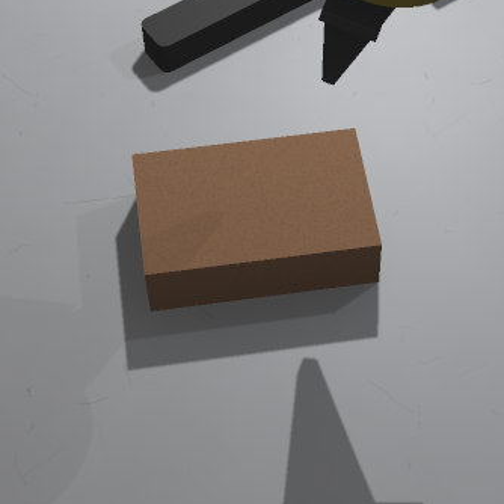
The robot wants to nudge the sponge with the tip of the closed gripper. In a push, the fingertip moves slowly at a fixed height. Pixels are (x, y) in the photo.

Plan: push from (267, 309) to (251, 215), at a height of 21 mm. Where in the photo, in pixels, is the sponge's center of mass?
(254, 218)

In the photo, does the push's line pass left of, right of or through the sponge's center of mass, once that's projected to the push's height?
Through it

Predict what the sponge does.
It slides along with almost no turn.
